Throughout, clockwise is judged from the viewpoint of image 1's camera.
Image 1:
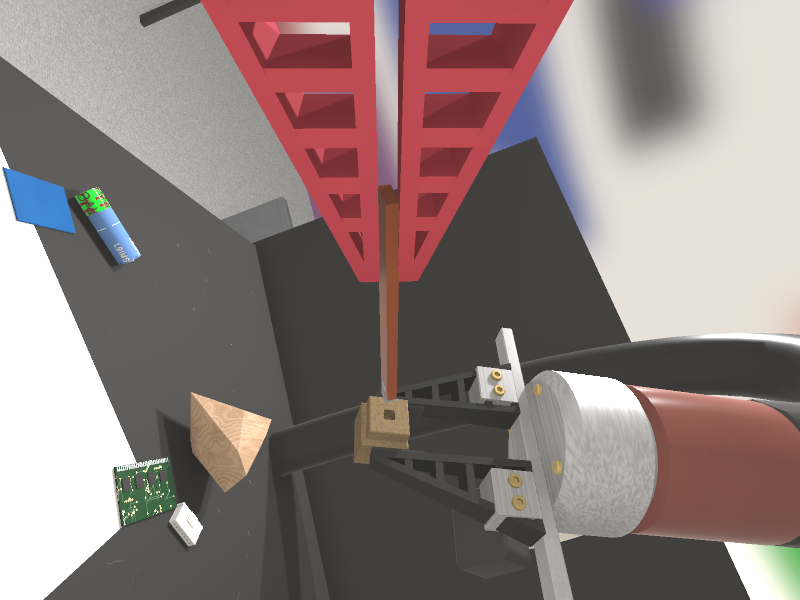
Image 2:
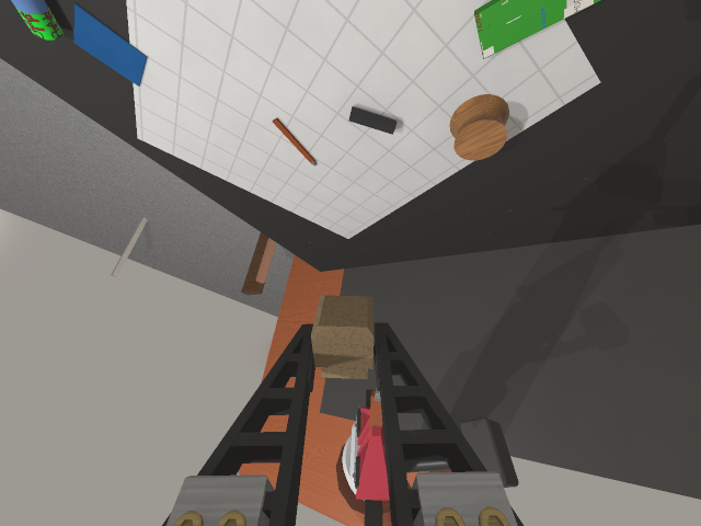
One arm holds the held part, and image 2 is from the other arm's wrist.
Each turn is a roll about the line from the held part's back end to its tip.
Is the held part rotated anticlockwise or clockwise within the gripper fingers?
Anticlockwise
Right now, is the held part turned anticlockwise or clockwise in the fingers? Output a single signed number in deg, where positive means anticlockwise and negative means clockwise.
14
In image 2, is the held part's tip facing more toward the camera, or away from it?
Toward
